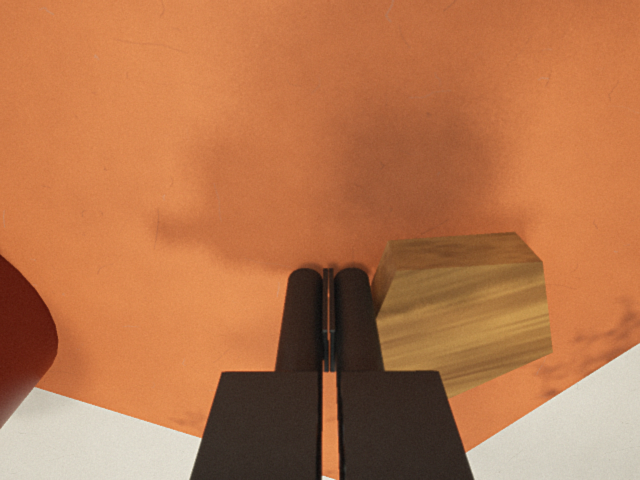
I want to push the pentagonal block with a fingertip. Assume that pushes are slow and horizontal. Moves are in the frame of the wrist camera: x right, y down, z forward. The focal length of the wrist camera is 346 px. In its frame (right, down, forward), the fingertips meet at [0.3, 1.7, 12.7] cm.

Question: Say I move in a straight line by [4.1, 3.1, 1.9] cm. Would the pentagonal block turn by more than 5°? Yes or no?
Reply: Yes
